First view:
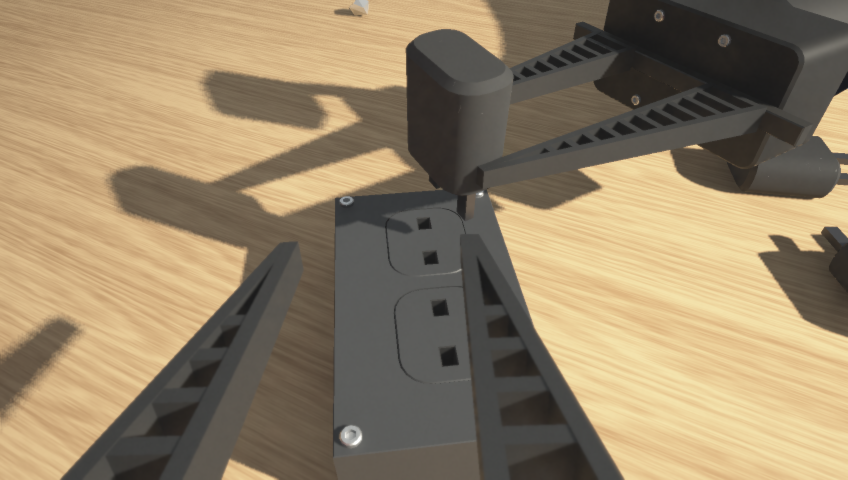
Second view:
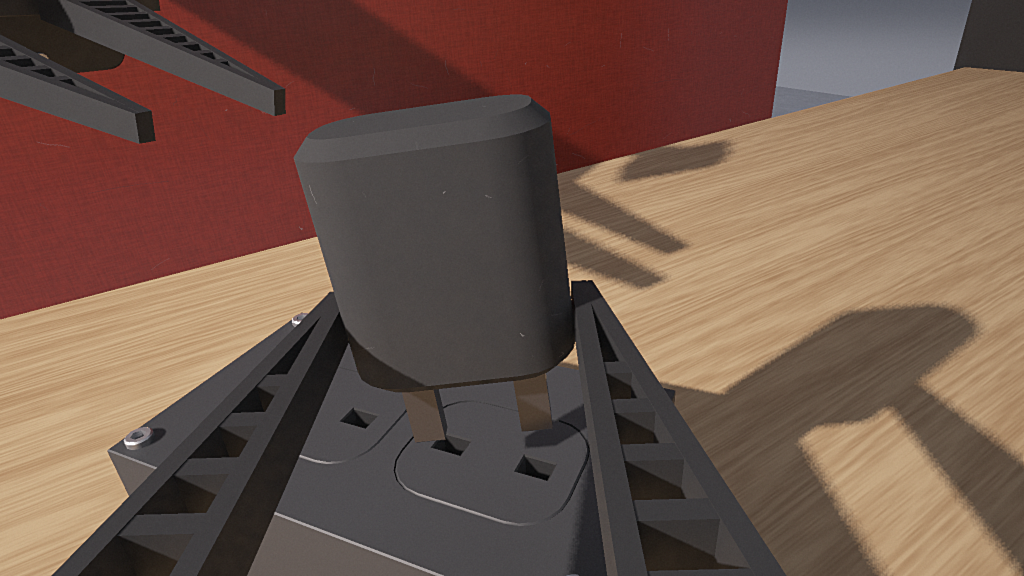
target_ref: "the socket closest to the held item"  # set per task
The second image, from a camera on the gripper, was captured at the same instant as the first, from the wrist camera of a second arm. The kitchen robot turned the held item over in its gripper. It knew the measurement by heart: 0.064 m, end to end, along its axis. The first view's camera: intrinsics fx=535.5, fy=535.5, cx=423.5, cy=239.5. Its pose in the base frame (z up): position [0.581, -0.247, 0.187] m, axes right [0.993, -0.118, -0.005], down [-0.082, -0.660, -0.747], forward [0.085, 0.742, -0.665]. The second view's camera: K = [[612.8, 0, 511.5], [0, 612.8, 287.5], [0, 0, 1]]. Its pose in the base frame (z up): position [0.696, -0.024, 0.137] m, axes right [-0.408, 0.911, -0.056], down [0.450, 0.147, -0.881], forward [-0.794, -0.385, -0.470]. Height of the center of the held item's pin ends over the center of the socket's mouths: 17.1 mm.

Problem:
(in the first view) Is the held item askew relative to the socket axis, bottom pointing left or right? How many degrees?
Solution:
left, 1°
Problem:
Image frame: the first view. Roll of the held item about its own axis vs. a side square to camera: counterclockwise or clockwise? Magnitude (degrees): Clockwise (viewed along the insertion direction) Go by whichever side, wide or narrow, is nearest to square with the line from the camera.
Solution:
counterclockwise, 34°
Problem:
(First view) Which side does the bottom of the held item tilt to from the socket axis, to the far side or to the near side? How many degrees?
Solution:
far side, 5°
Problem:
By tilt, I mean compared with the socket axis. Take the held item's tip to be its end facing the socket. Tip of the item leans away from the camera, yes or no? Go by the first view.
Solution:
Yes
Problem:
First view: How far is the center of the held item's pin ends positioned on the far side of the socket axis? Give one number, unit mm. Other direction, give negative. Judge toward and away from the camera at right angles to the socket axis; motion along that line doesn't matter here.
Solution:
5.9
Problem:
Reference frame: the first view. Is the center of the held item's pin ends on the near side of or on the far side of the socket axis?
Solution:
far side
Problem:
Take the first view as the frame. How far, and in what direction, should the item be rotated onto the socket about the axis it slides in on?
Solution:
23 degrees clockwise
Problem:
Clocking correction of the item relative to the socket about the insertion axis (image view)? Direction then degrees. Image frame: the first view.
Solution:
CW 23 deg
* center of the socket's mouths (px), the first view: [426, 239]
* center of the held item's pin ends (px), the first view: [450, 199]
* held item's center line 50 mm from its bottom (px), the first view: [456, 92]
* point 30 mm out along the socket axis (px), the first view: [426, 182]
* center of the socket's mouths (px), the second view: [492, 455]
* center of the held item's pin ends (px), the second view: [484, 431]
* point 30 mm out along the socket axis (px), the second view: [482, 348]
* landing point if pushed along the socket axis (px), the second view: [490, 491]
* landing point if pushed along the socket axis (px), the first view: [449, 231]
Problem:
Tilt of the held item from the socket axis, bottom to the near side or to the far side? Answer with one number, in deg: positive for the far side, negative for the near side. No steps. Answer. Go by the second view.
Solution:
-3
